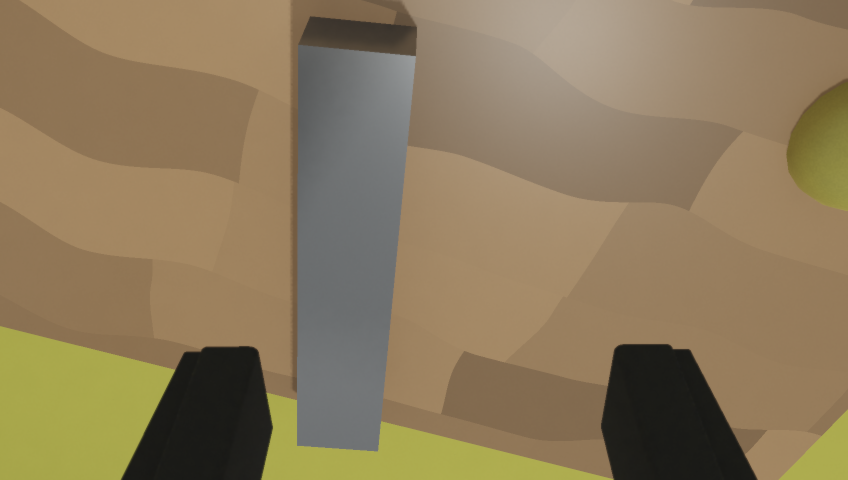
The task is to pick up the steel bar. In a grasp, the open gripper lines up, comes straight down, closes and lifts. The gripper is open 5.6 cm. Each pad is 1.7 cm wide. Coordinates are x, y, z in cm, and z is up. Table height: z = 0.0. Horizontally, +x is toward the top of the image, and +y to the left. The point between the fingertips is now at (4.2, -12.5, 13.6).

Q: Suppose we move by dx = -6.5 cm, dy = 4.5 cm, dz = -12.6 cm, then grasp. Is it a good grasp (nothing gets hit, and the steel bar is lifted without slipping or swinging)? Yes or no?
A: No
